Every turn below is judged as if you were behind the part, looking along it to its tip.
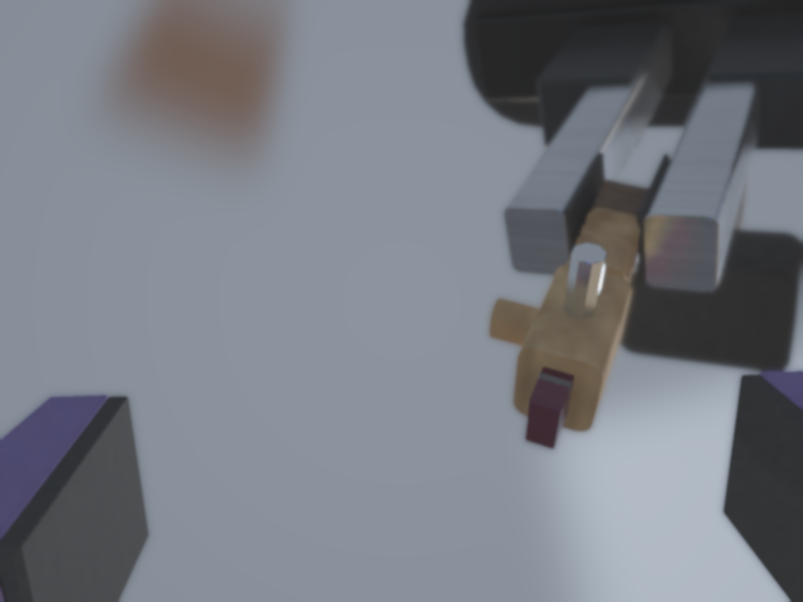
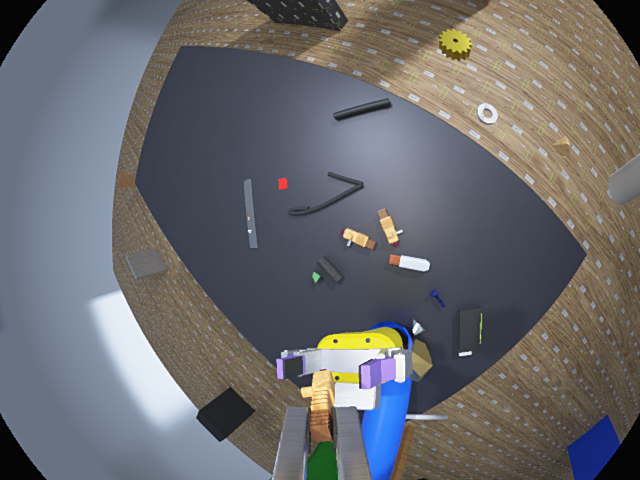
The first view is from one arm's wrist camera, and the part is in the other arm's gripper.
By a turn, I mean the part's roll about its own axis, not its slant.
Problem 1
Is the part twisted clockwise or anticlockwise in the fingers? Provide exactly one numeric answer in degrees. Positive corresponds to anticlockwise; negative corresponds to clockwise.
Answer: 12
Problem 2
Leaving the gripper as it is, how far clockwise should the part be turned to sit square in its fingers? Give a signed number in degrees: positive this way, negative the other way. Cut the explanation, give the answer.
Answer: 12
